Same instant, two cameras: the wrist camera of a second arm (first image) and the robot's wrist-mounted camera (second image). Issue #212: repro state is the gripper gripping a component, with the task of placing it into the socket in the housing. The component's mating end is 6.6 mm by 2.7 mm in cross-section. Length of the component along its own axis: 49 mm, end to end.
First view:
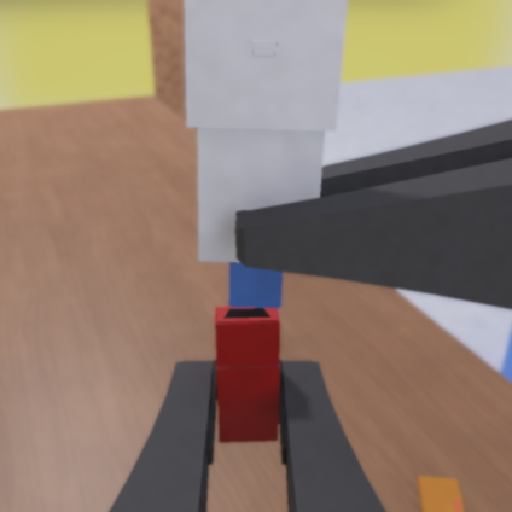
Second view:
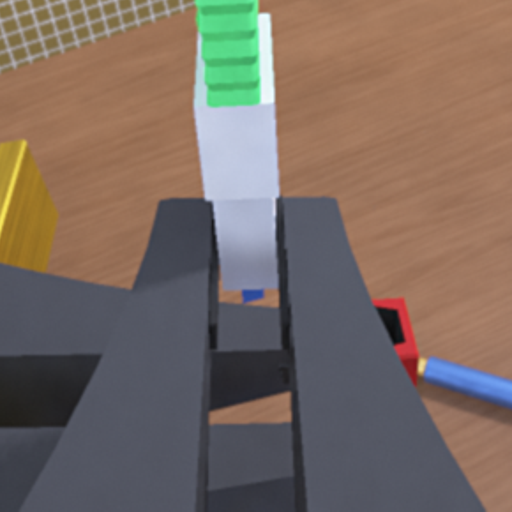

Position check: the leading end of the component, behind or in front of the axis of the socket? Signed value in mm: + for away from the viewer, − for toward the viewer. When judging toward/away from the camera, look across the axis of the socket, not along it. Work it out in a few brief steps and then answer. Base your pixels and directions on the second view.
The second view: leading end at (253, 283), socket at (389, 326)
The first view: leading end at (254, 303), socket at (246, 313)
Let g be the gap along the axis, d the offset away from the second view's camera, and s the offset to the right in the second view
s ≈ -18.0 mm
In the second view it looks 3.0 mm out along the axis: 0.65 g + 0.76 d + 0.08 s = 3.0
In the first view it looks 1.3 mm out along the axis: 0.9 g + 0.05 d + 0.44 s = 1.3
Solving: g = 10.4 mm, d = -3.1 mm
Answer: -3.1
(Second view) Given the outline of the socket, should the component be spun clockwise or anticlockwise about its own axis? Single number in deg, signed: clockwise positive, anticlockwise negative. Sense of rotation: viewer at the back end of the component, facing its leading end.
-3
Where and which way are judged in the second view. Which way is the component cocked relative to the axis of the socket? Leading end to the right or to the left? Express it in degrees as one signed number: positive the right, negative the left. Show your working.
Leading end at (253, 283)
30 mm back along its center line: (237, 99)
If it were straight, that would be at (244, 94)
The difference has a component of 6.3 px to the left
At about 9.14 px/mm, that's 6.3 / 9.14 = 0.7 mm
Its back end leans asin(0.7 / 30) = 1° that way, so its leading end points to the right
Answer: 1
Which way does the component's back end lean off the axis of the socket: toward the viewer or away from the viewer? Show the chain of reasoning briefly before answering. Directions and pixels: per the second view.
Leading end at (253, 283)
30 mm back along its center line: (237, 99)
If it were straight, that would be at (244, 94)
The difference has a component of 5.5 px toward the viewer
At about 5.45 px/mm, that's 5.5 / 5.45 = 1.0 mm
Its back end leans asin(1.0 / 30) = 2° that way, so its leading end points away from the viewer
Answer: Toward
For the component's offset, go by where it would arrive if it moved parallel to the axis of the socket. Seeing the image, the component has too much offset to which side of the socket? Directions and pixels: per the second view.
The left
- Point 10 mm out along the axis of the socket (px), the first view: (246, 255)
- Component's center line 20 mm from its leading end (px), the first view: (260, 148)
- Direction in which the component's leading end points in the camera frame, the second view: [0.07, 0.80, 0.60]
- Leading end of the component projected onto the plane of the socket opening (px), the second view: (255, 337)
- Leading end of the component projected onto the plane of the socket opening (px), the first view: (255, 372)
